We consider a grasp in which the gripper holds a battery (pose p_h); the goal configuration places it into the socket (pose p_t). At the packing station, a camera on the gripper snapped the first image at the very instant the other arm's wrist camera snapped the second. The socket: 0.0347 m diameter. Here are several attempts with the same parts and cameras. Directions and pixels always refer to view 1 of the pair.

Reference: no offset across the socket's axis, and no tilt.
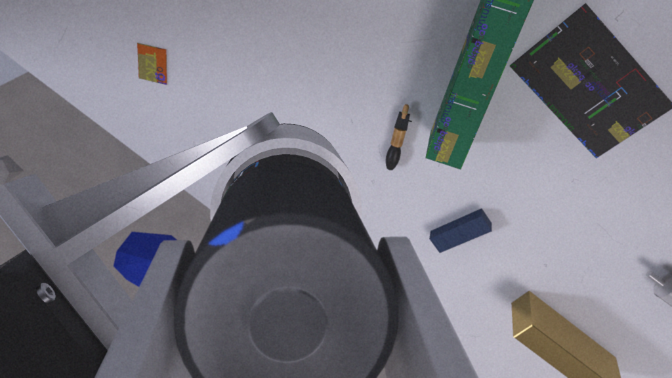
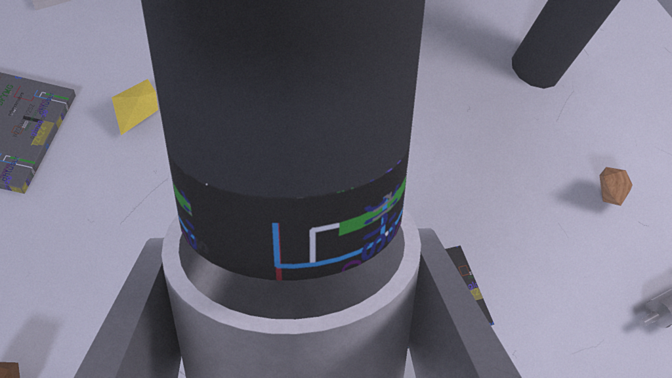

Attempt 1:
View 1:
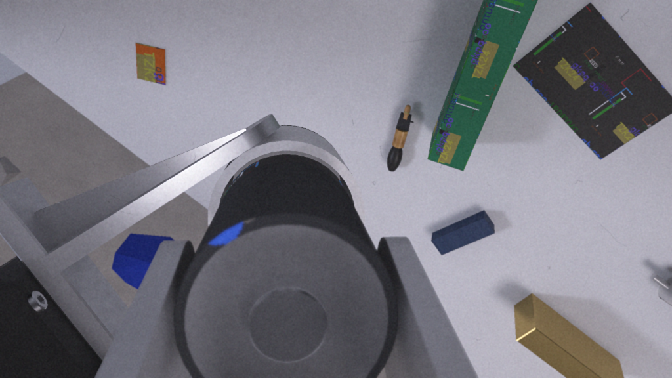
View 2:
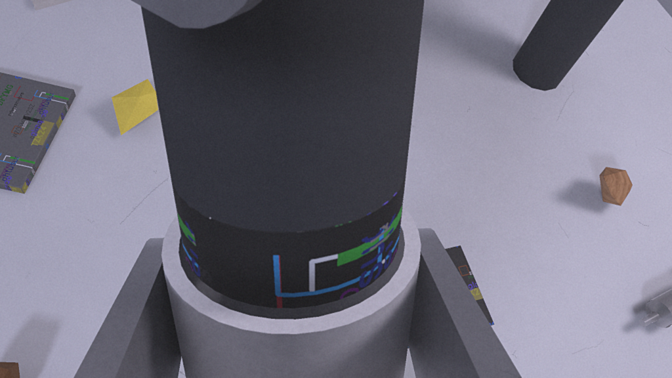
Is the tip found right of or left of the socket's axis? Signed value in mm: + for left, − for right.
0.0

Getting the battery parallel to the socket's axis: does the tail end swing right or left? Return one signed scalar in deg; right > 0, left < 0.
0

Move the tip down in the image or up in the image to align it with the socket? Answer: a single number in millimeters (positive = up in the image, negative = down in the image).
-0.1
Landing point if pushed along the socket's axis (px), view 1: (287, 218)
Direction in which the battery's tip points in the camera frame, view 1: [-0.09, -0.20, 0.98]
